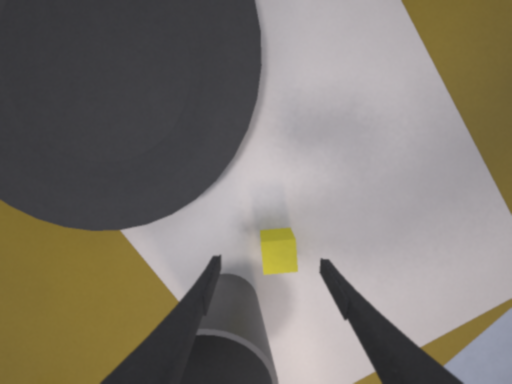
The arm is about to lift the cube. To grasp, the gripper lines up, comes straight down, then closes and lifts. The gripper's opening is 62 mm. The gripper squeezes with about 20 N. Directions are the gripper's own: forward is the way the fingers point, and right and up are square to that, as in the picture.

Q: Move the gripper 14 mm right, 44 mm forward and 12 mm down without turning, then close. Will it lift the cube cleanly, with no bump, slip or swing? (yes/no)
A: yes
